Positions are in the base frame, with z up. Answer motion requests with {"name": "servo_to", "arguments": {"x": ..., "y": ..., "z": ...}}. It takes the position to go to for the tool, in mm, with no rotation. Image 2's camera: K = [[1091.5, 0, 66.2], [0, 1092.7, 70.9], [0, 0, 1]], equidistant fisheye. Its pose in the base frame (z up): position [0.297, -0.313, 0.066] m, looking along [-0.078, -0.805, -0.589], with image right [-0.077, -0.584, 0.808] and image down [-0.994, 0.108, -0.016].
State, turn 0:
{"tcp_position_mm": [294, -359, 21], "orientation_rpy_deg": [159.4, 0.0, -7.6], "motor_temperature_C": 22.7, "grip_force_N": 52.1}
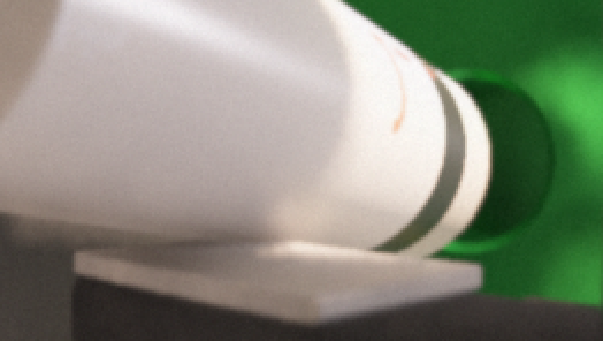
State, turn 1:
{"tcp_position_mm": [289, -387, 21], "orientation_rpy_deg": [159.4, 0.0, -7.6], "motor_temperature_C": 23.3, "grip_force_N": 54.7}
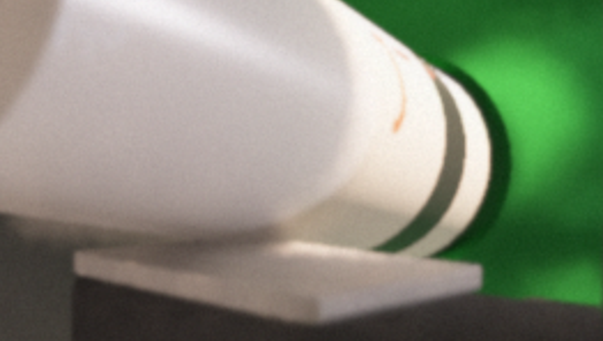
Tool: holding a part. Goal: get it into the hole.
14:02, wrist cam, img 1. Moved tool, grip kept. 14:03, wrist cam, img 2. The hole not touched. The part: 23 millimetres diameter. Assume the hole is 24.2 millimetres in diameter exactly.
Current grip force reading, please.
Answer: 54.7 N
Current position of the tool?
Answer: [289, -387, 21]
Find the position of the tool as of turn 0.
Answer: [294, -359, 21]
